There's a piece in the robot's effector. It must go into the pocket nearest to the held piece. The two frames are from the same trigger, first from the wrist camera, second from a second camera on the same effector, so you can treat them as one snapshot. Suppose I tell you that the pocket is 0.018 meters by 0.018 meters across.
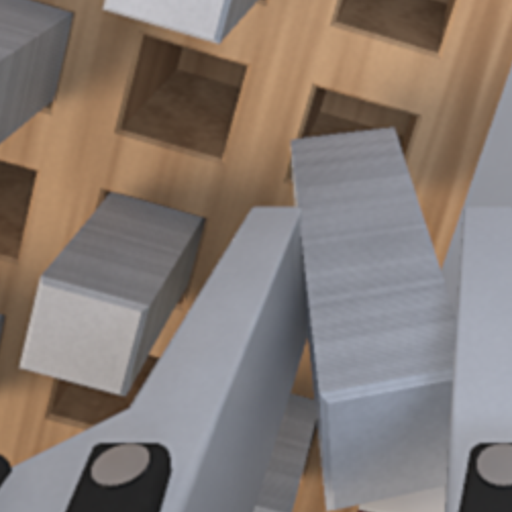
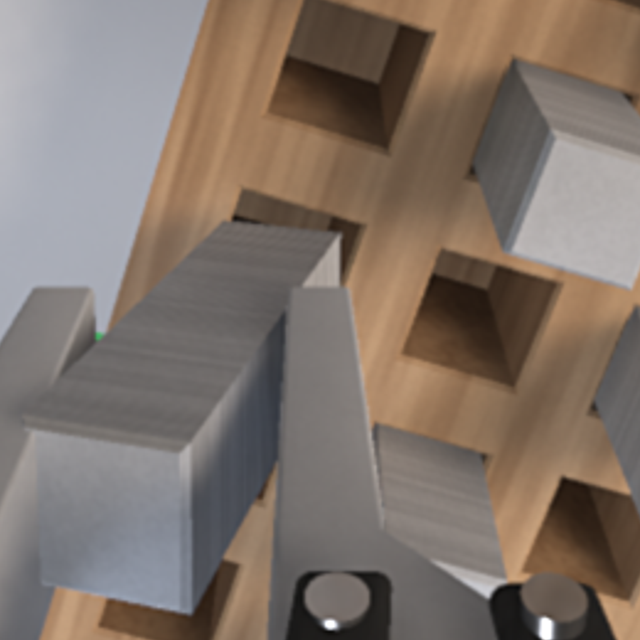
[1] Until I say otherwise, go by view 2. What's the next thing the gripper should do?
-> Swing the piece's tail end 15 degrees to the right and 5 degrees away from the viewer, pivoting on its tip. Twist it 18 degrees clockwise, as seen from its tail end. Shift the piece 1.1 mm away from the viewer. Then slide it straight in.
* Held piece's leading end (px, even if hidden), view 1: (344, 175)
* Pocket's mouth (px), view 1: (352, 149)
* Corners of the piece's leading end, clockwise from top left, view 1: (295, 141), (388, 129), (390, 208), (300, 220)
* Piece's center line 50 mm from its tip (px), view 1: (392, 408)
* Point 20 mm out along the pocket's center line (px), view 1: (332, 207)
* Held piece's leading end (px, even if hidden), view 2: (282, 282)
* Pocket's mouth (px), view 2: (282, 263)
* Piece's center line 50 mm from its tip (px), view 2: (126, 486)
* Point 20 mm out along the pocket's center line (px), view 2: (277, 338)
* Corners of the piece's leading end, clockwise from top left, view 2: (231, 224), (336, 235), (334, 341), (230, 327)
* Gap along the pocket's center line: 7.6 mm
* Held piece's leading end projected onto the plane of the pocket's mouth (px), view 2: (284, 256)
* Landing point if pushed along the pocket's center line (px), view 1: (351, 155)
